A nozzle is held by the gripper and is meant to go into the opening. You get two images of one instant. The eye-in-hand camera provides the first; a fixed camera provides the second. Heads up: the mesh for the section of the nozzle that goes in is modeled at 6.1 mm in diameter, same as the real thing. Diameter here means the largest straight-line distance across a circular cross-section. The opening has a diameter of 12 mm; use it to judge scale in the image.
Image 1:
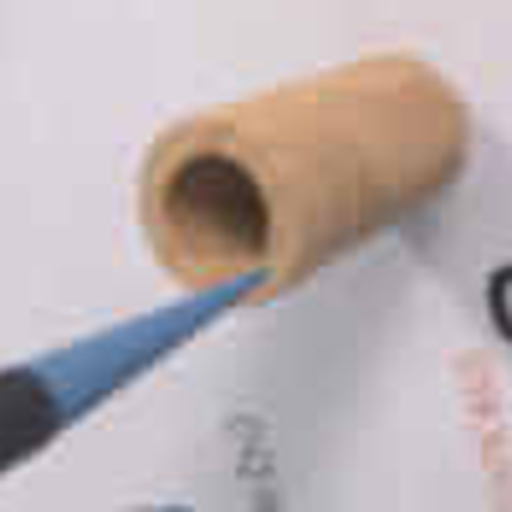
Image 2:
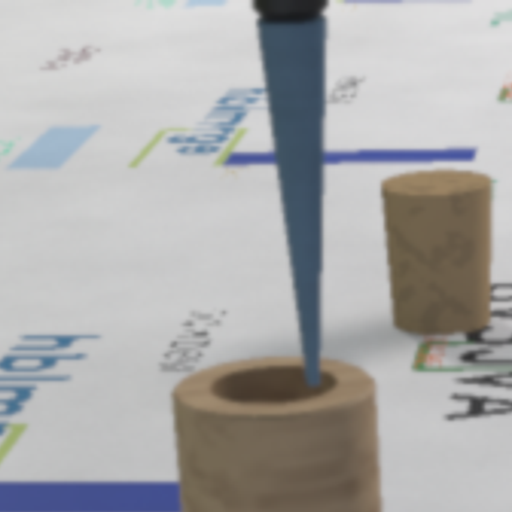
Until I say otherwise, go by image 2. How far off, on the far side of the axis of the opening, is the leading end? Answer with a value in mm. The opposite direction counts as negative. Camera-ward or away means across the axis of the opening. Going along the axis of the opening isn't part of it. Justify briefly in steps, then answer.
Image 2: leading end at (313, 383), opening at (273, 384)
Image 1: leading end at (265, 273), opening at (215, 214)
Let g be the gap along the axis, d the offset away from image 2's camera, and s the offset to the right in image 2
s ≈ 3.7 mm
In image 2 it looks -0.1 mm out along the axis: 0.96 g + 0.29 d = -0.1
In image 1 it looks 6.7 mm across the axis (down is positive): -1.0 d - 0.04 s = 6.7
Solving: g = 2.0 mm, d = -6.8 mm
Final answer: -6.8
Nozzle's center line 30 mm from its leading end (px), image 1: (48, 394)
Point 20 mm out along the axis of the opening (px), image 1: (80, 276)
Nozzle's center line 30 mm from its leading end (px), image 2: (293, 44)
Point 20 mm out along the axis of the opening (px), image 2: (258, 169)
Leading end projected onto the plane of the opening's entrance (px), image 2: (314, 404)
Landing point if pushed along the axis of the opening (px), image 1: (276, 266)
